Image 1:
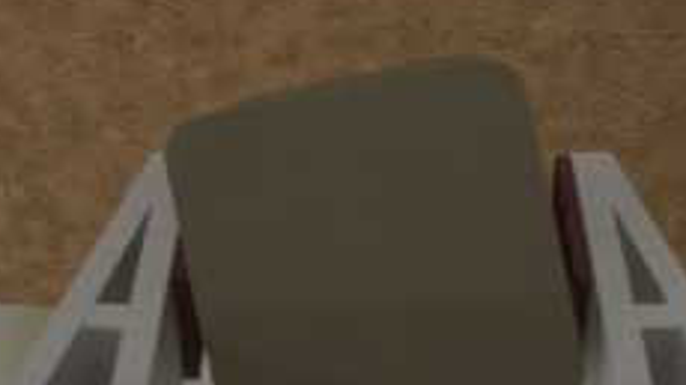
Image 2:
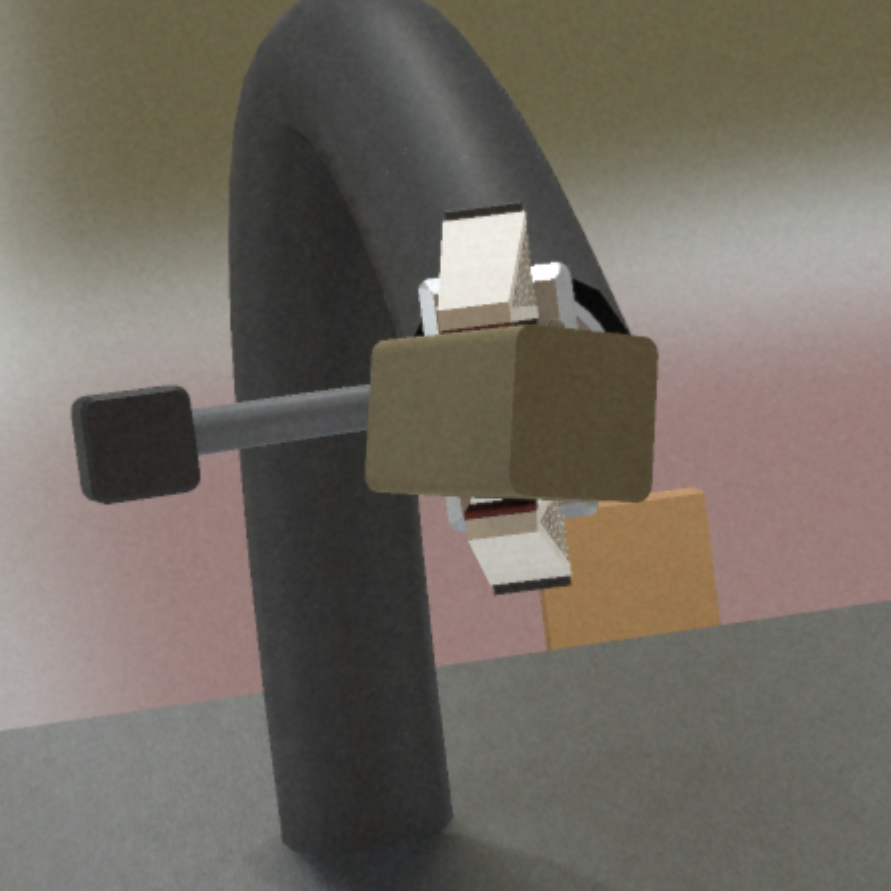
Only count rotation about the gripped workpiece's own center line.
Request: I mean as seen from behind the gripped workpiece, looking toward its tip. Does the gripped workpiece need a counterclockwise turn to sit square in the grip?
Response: No
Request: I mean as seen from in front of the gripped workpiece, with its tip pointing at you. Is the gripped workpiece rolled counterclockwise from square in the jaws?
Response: No
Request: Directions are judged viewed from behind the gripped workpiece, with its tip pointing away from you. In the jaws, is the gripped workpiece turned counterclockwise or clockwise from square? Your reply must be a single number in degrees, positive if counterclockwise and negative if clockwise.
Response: +12
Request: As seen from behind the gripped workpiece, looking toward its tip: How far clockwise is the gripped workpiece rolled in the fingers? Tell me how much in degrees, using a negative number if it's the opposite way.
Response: -12
